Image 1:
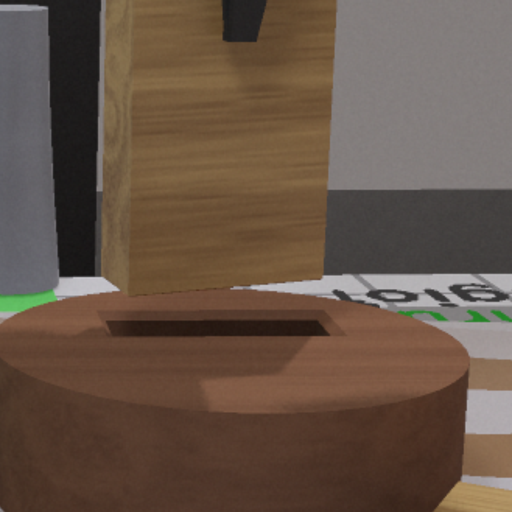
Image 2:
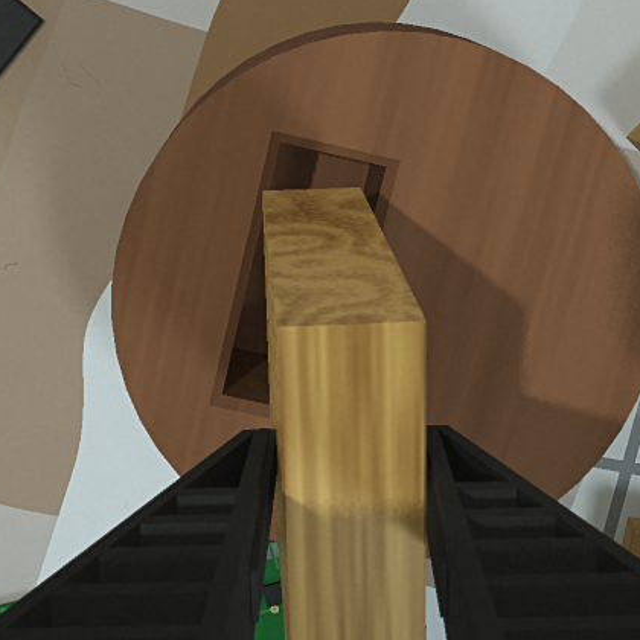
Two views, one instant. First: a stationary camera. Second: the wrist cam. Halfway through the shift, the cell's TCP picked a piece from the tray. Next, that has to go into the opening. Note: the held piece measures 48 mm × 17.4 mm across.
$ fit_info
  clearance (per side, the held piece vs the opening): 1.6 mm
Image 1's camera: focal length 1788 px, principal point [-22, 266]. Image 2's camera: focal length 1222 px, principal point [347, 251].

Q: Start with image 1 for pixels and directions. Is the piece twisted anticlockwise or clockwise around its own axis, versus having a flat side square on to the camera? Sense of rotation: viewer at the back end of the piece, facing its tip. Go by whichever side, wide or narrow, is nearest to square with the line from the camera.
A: anticlockwise
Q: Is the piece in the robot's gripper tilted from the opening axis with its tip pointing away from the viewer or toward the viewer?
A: away
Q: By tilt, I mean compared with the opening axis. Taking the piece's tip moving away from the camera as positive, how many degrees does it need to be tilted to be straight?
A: -2.7°
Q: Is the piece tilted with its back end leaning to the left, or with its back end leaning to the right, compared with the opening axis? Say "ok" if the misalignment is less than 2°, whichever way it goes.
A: ok
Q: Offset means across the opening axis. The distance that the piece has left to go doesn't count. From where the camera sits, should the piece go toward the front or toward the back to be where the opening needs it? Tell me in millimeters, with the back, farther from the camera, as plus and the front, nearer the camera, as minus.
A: +3.1 mm
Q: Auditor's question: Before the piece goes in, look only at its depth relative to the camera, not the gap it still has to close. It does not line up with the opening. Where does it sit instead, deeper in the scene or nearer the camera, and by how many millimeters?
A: Nearer the camera, 3.1 mm
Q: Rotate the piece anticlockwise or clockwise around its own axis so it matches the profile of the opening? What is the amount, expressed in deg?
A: clockwise, 14.7°
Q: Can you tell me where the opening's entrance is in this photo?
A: [218, 322]
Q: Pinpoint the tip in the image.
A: [211, 278]
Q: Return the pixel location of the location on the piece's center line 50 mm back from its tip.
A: [218, 63]
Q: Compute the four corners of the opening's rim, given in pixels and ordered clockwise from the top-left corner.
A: [105, 312], [317, 311], [337, 333], [114, 334]
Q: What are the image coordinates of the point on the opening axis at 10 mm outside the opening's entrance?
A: [220, 281]
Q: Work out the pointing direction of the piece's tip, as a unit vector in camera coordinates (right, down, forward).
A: [0.00, 0.96, 0.27]
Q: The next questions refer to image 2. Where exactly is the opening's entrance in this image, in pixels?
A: [302, 285]
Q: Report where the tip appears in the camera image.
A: [314, 317]
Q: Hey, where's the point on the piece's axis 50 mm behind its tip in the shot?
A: [336, 424]
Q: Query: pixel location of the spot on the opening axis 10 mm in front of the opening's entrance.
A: [303, 299]
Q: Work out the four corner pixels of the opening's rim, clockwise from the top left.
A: [280, 143], [387, 168], [323, 419], [221, 398]
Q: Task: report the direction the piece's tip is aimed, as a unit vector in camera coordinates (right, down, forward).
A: [-0.09, -0.25, 0.96]
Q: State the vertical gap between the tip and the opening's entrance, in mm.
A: 11.3 mm
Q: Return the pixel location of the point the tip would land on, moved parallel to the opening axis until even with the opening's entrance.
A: [313, 301]
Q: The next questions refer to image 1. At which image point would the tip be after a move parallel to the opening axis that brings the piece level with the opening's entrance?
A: [209, 325]
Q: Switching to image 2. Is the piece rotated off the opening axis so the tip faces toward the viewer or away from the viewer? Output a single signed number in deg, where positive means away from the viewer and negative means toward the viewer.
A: -1.4
